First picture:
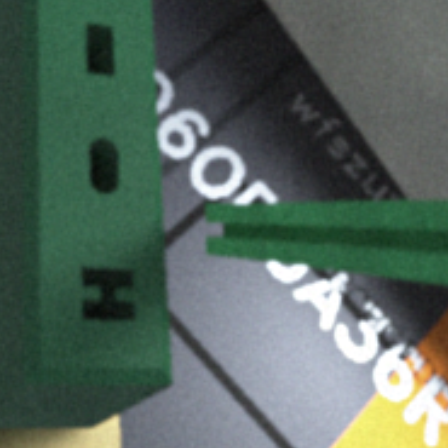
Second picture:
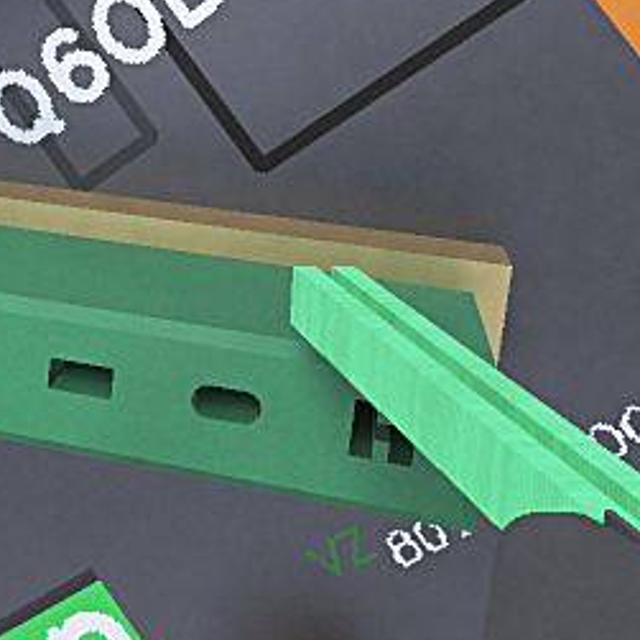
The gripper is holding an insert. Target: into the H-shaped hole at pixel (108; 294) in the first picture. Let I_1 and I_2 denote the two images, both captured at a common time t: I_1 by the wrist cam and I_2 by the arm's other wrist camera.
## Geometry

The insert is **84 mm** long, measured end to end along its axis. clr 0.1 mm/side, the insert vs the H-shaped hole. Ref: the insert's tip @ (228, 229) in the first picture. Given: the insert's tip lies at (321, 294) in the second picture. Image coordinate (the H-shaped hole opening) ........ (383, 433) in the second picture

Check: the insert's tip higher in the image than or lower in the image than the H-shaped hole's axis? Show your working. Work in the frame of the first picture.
Tip at (228, 229), H-shaped hole at (108, 294)
Gap along the axis ≈ 3.7 mm
Pushed straight in, it lands at (219, 237)
Its miss has a component of 68.2 px toward the top of the picture
Scale that way ≈ 6.63 px/mm
Offset = 68.2 / 6.63 = 10.3 mm
Final answer: Higher
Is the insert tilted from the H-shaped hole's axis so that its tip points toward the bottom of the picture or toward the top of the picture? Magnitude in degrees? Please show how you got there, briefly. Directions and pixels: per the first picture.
Tip at (228, 229)
30 mm back along its center line: (330, 234)
If it were straight, that would be at (329, 144)
The difference has a component of 83.5 px toward the bottom of the picture
At about 8.03 px/mm, that's 83.5 / 8.03 = 10.4 mm
Its back end leans asin(10.4 / 30) = 20° that way, so its tip points toward the top of the picture
Final answer: 20° up
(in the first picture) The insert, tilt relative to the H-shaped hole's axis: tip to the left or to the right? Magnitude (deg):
1° left
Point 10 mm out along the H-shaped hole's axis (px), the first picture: (129, 273)
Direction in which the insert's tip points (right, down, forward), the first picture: [-0.31, 0.00, 0.95]
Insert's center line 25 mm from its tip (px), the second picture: (400, 361)
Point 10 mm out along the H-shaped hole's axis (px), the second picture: (384, 461)
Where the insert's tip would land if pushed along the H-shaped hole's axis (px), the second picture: (322, 287)
